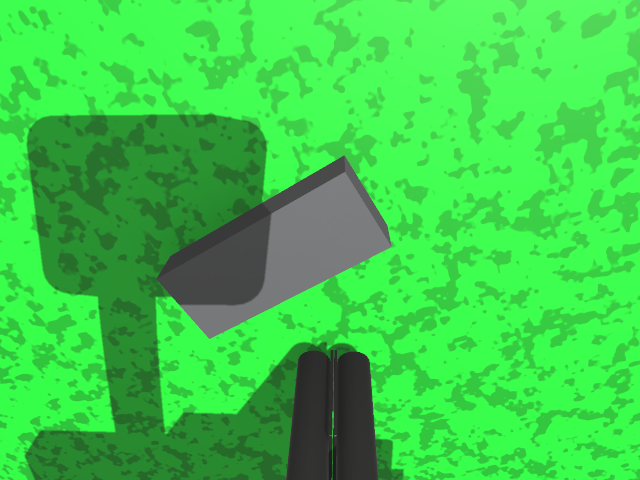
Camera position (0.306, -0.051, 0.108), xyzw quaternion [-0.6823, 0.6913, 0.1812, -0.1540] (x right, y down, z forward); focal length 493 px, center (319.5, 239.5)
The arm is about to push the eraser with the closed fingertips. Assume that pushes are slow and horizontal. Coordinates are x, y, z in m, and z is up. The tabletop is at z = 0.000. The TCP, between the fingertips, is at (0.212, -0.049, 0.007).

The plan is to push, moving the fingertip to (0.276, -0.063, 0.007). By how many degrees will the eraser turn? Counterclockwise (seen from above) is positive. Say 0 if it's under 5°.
32
